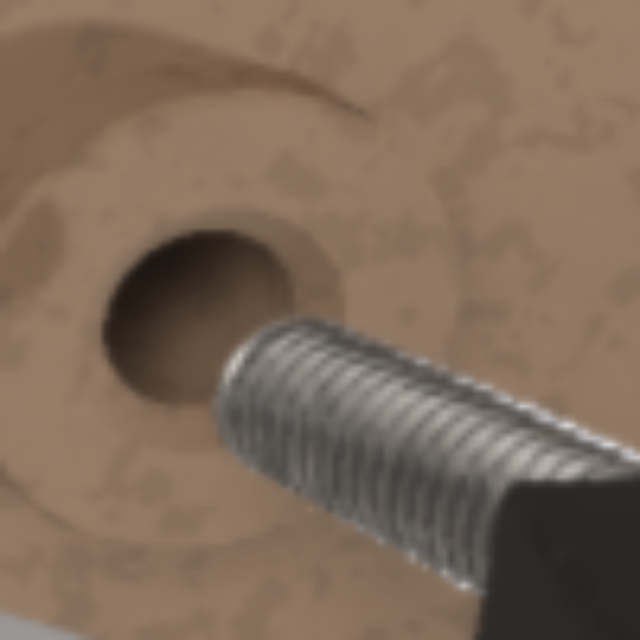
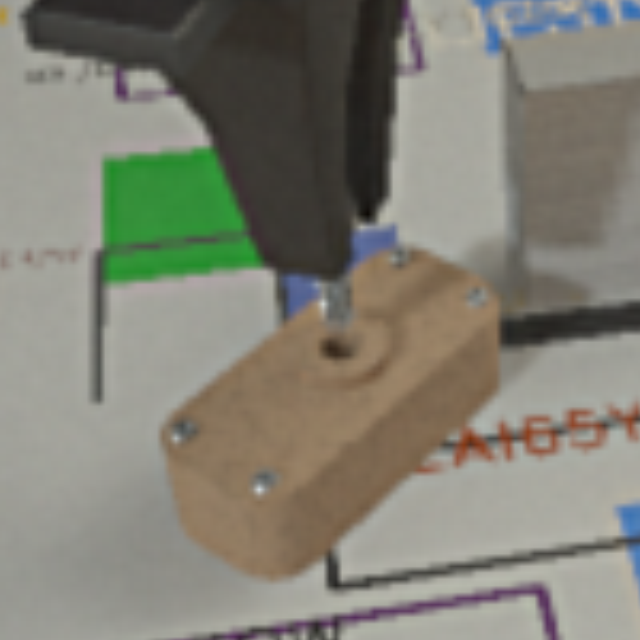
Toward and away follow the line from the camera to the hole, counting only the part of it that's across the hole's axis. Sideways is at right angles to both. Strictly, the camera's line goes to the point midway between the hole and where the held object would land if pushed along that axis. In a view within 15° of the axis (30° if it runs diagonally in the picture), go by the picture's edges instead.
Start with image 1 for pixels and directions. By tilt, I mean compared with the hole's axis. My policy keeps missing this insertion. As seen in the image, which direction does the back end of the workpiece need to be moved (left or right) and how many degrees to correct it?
Left, 13 degrees
